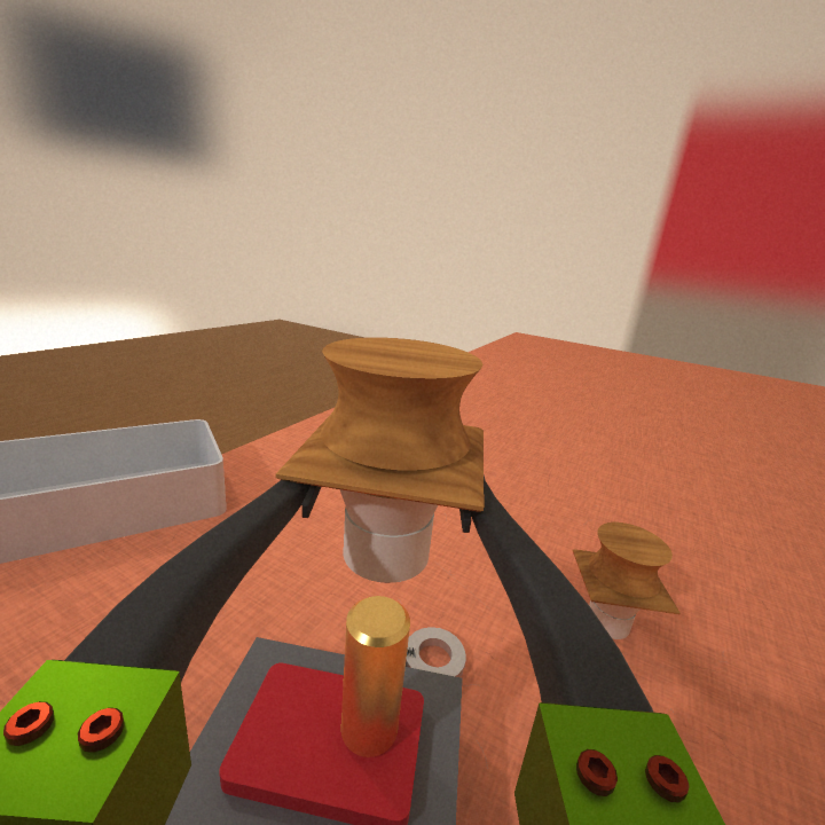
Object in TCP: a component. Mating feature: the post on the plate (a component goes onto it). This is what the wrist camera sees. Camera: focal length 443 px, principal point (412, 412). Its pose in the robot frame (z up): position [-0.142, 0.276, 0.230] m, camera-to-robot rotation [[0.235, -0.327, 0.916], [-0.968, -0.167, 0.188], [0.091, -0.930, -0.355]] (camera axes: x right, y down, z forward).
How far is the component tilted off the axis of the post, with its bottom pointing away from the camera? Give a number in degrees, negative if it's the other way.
0
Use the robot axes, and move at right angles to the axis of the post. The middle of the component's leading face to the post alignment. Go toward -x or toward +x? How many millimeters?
2.5 mm +x
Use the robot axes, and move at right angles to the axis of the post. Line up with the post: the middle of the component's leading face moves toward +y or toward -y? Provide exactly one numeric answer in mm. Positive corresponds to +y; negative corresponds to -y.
1.3
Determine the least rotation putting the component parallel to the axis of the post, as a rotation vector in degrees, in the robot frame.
[0, 0, 0]
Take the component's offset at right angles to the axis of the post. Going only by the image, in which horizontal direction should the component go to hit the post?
Leftward
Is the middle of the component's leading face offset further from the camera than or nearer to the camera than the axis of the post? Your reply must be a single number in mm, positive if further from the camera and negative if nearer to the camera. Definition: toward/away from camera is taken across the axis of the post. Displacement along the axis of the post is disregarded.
-2.7
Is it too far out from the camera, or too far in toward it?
Too far in toward the camera, 2.7 mm.
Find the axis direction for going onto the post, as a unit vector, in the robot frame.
[0.00, 0.00, -1.00]
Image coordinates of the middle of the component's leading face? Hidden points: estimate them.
(386, 552)
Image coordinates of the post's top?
(378, 615)
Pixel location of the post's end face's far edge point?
(380, 596)
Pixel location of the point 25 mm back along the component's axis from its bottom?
(391, 486)
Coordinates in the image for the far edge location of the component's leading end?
(388, 527)
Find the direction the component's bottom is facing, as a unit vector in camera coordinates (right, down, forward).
[-0.09, 0.93, 0.36]
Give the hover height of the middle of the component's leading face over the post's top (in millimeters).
29.6
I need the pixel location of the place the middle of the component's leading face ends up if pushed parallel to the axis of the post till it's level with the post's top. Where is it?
(380, 621)
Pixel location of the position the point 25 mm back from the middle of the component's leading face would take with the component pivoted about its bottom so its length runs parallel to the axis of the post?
(391, 486)
